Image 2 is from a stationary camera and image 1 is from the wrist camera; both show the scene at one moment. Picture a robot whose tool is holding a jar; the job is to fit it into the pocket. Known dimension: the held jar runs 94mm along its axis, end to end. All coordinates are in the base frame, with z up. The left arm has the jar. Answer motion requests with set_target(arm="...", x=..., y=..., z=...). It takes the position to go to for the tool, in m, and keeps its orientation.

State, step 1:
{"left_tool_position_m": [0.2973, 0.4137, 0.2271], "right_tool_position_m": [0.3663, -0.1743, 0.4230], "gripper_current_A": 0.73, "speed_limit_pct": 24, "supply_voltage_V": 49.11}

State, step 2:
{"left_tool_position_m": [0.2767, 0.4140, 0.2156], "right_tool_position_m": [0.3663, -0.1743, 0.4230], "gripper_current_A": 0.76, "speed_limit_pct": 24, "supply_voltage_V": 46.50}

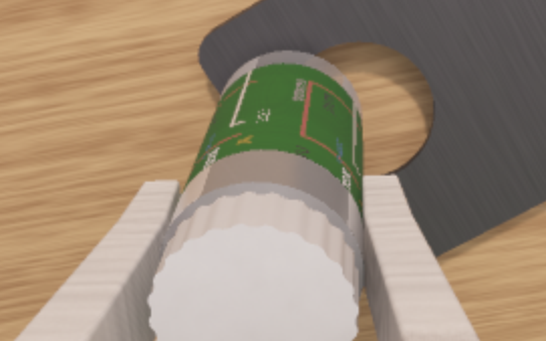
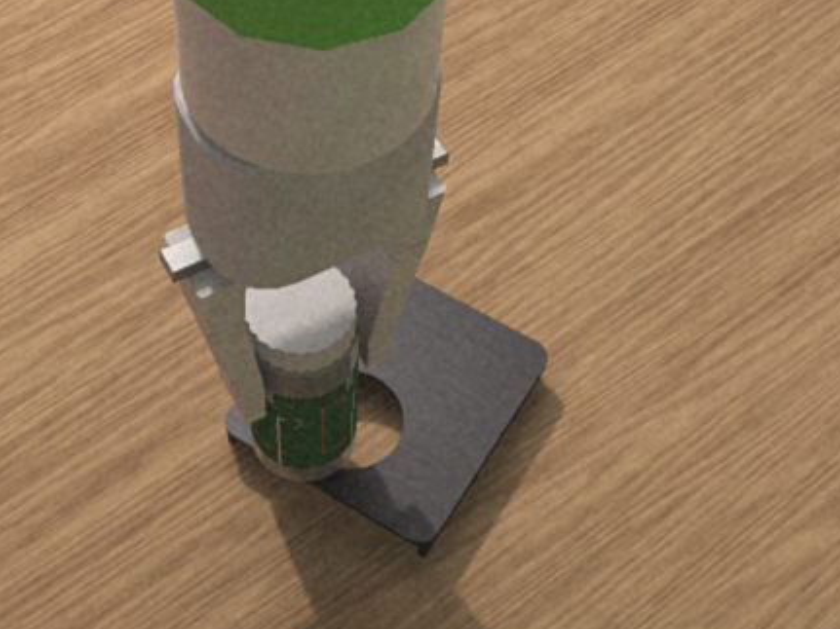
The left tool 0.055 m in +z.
set_target(arm="left", x=0.2767, y=0.4140, z=0.2706)

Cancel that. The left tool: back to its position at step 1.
set_target(arm="left", x=0.2973, y=0.4137, z=0.2271)

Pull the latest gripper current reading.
0.76 A
